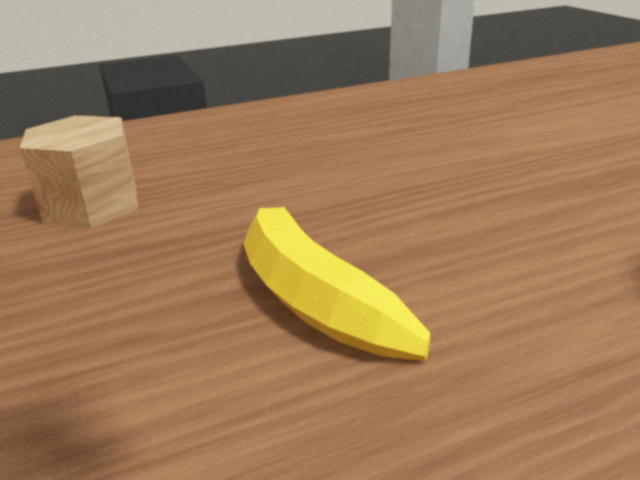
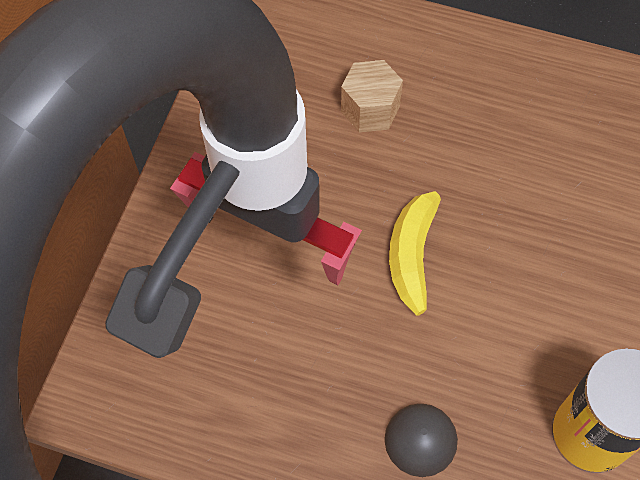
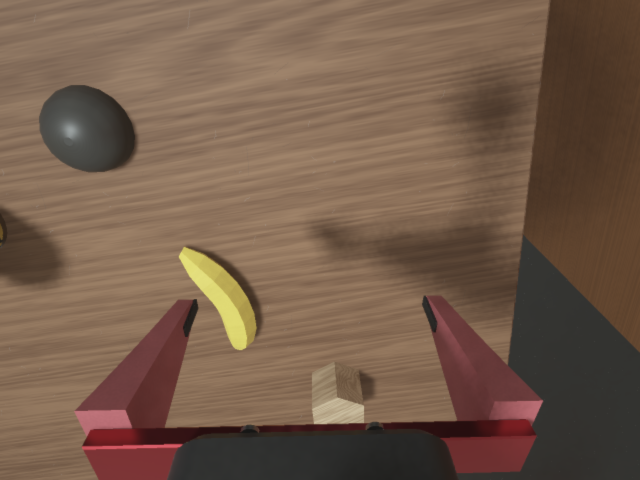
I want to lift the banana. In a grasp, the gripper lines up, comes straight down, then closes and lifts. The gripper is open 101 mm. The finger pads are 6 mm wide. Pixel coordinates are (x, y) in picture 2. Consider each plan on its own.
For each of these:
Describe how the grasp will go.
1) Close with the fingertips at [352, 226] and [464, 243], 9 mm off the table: It's held firmly, and lifts cleanly.
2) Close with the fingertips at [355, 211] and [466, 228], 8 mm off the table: It's held firmly, and lifts cleanly.
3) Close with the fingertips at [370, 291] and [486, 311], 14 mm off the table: It slips out as the fingers close.
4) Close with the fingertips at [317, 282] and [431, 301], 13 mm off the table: It slips out of the fingers as they lift.
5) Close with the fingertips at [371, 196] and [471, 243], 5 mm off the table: It's held firmly, and lifts cleanly.
